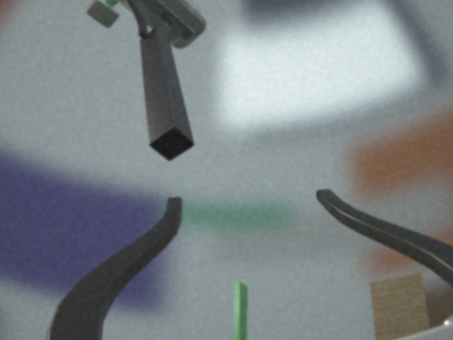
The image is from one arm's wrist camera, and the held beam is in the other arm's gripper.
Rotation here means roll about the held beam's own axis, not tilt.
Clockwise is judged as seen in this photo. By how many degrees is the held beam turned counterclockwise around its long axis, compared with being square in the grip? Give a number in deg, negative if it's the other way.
-7
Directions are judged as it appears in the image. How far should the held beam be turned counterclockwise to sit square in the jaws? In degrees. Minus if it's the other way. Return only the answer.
7
